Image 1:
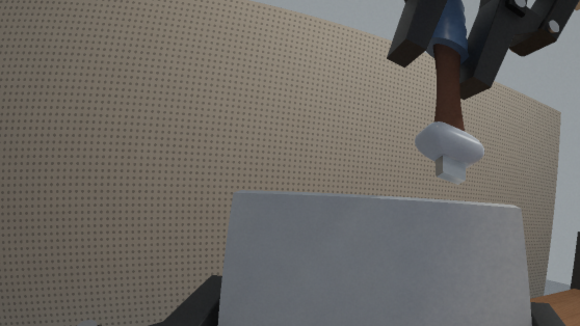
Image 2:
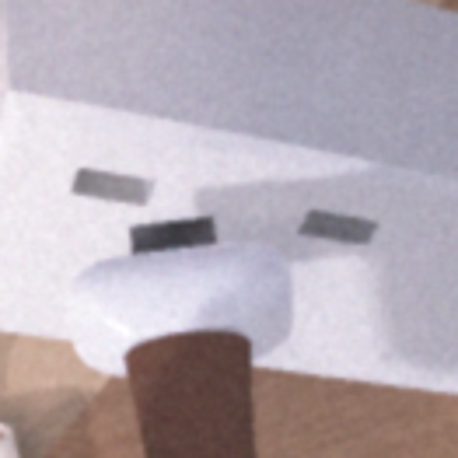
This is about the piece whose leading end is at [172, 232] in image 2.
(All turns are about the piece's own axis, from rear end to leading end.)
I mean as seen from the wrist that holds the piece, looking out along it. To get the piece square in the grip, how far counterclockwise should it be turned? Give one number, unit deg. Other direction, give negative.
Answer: -5
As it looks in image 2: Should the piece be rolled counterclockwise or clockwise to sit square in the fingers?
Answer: clockwise
